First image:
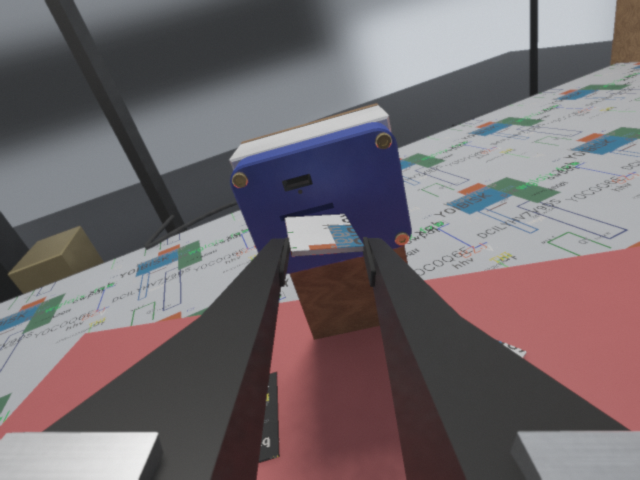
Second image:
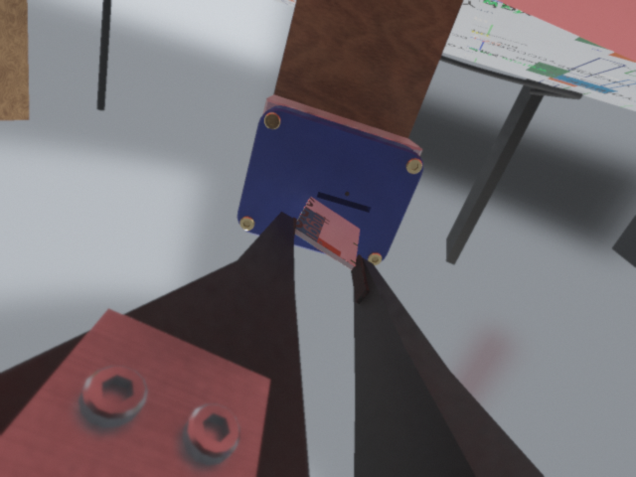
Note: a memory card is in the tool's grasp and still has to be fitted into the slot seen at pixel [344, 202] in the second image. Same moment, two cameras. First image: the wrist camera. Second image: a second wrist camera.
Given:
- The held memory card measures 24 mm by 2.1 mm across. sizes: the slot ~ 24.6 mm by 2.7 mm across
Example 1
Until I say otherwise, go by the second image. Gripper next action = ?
Tilt the memory card's back end 9° right, pivoting on its leading end. Turn it 15° counterclockwise, as seen from its back end. Shift the memory card 5.0 mm right. Then slide it straight in.
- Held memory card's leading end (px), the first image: (315, 218)
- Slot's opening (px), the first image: (306, 212)
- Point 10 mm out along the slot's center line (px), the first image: (306, 221)
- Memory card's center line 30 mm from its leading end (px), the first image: (327, 248)
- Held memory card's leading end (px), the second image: (334, 214)
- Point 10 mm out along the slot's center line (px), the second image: (345, 210)
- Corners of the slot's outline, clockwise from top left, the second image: (318, 191), (371, 207), (369, 212), (316, 197)
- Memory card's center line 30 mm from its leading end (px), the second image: (323, 246)
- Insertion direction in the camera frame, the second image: [0.00, -0.41, 0.91]
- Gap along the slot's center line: 13.8 mm
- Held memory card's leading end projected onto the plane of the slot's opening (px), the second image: (332, 203)
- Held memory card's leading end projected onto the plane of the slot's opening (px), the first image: (315, 205)
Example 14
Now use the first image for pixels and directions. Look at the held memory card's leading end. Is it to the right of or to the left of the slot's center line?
Right
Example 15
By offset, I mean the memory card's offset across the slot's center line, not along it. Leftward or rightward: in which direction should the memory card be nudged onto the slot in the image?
Leftward
